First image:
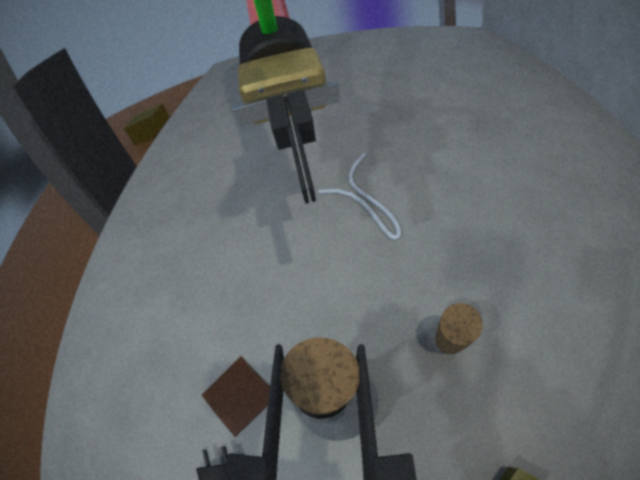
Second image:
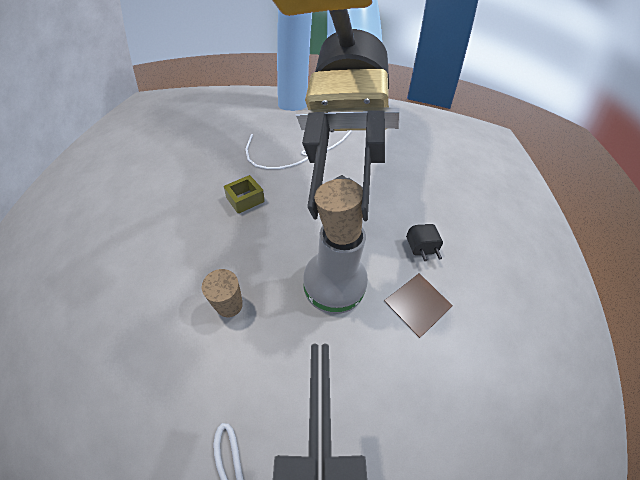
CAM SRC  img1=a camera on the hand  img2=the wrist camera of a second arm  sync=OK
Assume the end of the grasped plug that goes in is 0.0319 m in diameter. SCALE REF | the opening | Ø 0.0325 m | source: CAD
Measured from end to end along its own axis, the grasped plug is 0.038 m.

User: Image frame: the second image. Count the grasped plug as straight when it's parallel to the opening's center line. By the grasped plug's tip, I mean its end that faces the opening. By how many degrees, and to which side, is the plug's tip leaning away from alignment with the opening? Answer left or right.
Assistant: 11 degrees, right

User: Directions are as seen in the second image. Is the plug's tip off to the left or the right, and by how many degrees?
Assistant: The right, 11°

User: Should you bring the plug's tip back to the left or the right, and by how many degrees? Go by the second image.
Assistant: The left, 11°

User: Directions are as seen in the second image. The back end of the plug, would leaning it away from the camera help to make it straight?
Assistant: Yes

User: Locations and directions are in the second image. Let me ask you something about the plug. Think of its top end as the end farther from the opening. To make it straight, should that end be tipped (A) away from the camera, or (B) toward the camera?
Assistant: A

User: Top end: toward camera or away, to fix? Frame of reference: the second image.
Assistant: away
